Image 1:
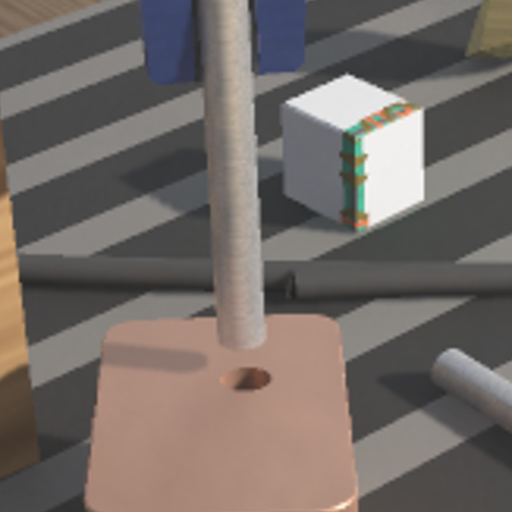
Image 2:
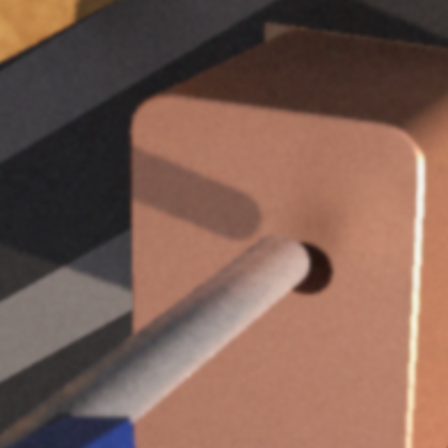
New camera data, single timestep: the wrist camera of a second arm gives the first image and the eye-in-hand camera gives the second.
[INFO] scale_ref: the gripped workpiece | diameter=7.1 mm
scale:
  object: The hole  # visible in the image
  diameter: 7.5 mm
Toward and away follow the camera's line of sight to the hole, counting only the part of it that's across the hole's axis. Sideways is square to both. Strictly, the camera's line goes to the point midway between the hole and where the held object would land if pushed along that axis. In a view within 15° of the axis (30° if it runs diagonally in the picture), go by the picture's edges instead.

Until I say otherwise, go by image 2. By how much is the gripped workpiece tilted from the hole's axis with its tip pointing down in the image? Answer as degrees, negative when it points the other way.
0.0
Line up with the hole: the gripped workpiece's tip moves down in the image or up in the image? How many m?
0.0028 m down
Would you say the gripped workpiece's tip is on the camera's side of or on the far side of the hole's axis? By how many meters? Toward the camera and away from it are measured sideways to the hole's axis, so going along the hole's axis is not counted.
0.0023 m to the camera's side
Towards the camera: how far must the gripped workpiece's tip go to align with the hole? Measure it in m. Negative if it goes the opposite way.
-0.0023
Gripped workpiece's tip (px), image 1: (241, 339)
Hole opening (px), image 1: (246, 379)
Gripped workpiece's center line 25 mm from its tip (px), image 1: (233, 185)
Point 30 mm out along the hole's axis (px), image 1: (236, 194)
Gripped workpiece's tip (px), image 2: (280, 260)
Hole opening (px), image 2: (304, 268)
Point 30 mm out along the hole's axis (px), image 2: (152, 396)
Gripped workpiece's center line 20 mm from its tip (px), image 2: (178, 341)
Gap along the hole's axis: 0.0049 m
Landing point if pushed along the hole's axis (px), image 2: (301, 243)
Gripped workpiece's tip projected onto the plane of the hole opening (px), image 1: (243, 368)
